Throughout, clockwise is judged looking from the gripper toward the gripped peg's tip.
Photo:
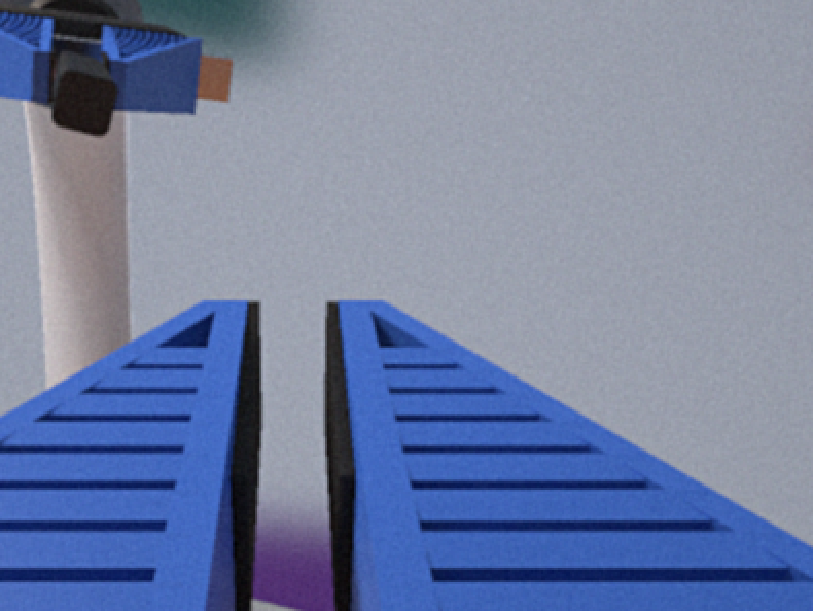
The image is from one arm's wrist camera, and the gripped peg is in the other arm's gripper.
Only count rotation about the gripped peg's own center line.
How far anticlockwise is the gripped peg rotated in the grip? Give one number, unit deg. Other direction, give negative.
9
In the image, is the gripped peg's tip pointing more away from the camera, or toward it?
Toward
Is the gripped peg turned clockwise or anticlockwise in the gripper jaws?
Anticlockwise
